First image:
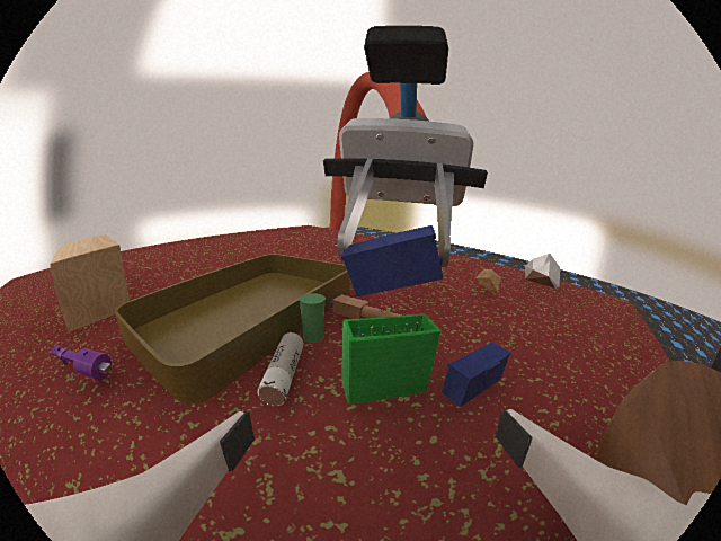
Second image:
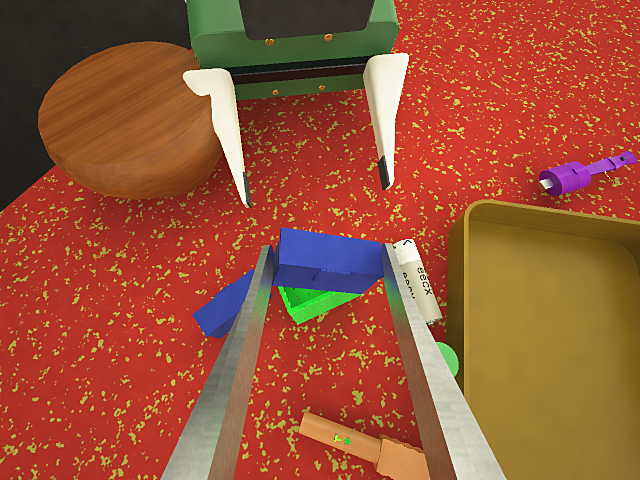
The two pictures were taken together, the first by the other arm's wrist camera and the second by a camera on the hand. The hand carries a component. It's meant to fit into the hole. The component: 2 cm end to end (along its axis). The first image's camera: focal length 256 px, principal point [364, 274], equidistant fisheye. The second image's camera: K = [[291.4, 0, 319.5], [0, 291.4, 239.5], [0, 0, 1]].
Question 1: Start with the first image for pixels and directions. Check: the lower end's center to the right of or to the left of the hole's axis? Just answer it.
Right
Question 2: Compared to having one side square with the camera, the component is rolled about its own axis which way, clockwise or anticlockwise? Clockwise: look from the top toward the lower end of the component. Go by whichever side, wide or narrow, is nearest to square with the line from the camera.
Clockwise
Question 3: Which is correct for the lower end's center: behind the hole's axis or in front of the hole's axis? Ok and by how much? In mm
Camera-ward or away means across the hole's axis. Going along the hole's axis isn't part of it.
Behind, 4 mm
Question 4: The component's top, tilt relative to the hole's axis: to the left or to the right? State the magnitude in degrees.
Left, 19.5 degrees
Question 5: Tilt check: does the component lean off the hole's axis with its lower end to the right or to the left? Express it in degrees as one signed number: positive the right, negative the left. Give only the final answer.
19.5
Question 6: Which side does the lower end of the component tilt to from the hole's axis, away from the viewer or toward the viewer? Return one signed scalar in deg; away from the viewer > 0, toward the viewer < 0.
8.3
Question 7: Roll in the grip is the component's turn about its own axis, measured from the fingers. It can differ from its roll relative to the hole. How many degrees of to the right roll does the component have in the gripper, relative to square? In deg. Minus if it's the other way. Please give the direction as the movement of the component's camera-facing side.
1.5
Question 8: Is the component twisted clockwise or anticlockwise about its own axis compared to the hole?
Clockwise
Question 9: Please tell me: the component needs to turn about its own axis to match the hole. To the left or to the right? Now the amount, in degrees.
Right, 24.0 degrees
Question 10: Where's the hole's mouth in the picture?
[391, 325]
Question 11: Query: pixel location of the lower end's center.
[399, 281]
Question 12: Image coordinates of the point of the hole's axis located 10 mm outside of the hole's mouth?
[394, 306]
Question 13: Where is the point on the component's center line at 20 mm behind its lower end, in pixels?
[388, 240]
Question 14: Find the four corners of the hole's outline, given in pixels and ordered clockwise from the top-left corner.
[347, 321], [422, 315], [436, 329], [353, 337]
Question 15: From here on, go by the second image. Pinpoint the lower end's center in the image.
[318, 274]
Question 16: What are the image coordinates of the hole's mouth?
[322, 277]
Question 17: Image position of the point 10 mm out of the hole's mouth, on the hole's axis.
[321, 271]
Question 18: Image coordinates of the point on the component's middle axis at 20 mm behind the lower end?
[334, 252]
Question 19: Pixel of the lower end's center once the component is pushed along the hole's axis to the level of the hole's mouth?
[319, 286]
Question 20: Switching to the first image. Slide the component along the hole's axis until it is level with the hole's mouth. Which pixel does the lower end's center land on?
[395, 321]
